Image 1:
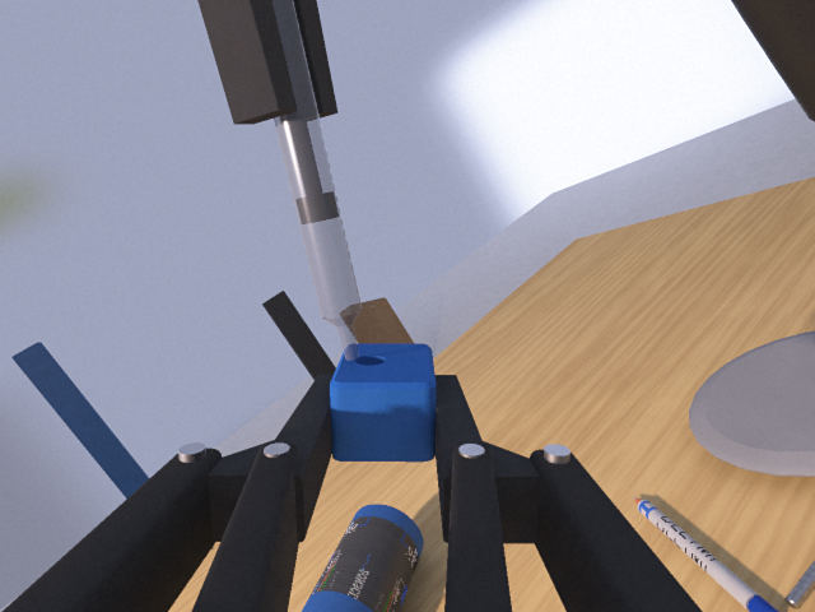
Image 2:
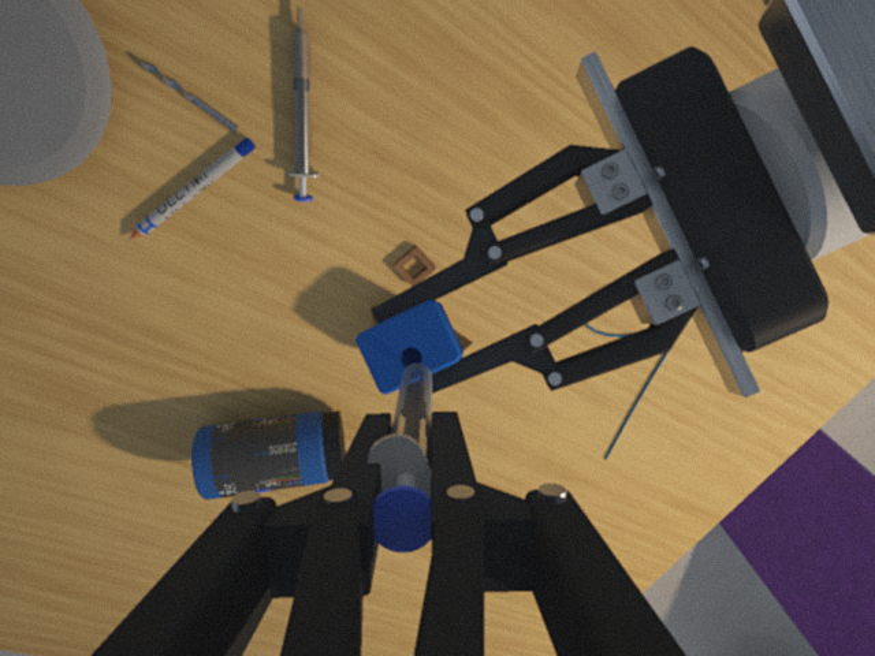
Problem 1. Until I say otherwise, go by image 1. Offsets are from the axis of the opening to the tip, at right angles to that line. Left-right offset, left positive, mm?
4.4 mm
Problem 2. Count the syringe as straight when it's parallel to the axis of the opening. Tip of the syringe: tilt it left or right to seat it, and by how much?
Left by 11.2°
